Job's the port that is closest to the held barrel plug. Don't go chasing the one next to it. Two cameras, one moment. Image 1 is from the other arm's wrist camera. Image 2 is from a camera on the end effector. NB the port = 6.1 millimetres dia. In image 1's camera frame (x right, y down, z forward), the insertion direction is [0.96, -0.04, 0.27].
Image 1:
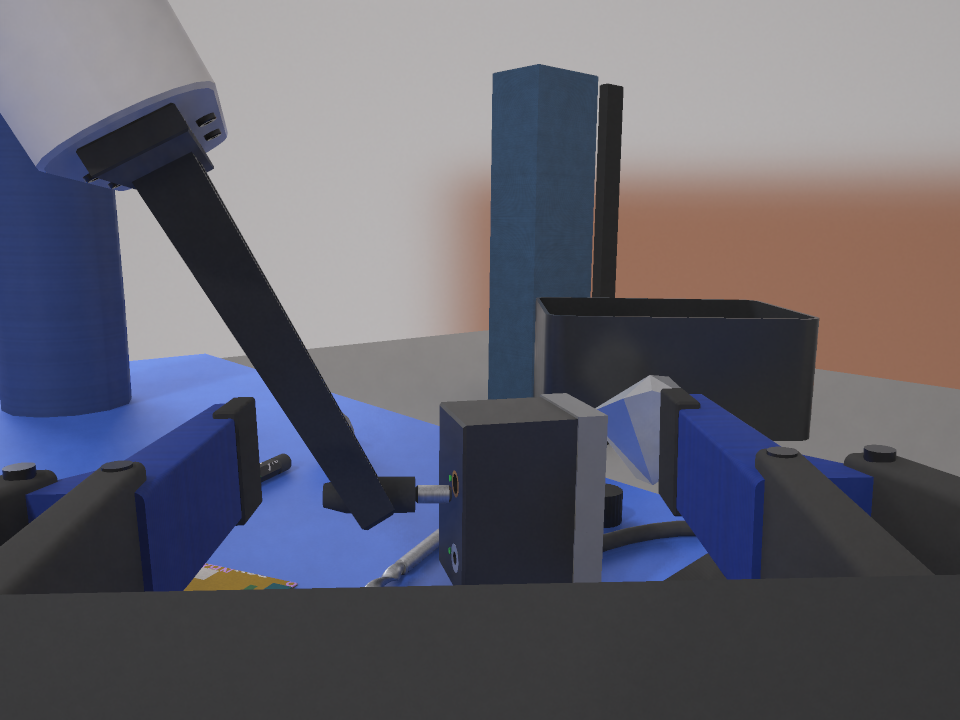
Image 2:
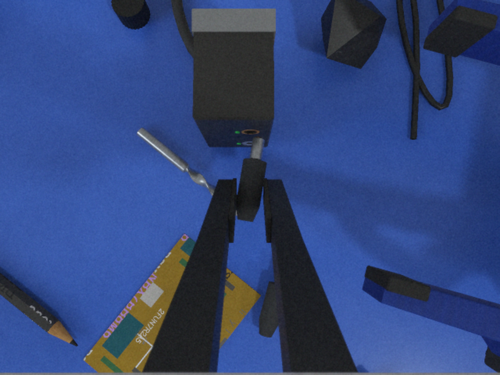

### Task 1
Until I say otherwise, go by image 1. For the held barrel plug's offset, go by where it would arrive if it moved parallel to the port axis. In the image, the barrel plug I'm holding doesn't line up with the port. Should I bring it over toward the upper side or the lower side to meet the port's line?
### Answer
upper
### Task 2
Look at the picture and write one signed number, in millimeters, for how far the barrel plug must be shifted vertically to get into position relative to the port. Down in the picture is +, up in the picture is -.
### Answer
-2.9 mm
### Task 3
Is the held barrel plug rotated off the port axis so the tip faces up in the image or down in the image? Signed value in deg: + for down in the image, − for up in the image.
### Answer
3.9
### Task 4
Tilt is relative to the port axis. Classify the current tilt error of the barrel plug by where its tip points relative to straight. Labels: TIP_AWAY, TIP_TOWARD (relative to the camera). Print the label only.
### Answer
TIP_TOWARD
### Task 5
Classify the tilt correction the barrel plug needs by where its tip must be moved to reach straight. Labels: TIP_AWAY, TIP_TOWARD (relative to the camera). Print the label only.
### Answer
TIP_AWAY
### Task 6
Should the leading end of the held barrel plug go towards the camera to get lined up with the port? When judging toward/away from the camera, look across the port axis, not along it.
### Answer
No
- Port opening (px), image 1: (455, 483)
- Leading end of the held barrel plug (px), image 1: (451, 493)
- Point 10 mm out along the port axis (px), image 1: (423, 486)
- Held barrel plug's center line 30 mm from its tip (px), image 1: (351, 495)
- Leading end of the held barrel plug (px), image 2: (259, 137)
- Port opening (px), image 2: (250, 131)
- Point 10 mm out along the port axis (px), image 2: (250, 153)
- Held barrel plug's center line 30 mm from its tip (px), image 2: (248, 202)
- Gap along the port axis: 2.2 mm
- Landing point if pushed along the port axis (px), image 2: (259, 132)
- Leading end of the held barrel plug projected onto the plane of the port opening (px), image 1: (458, 493)
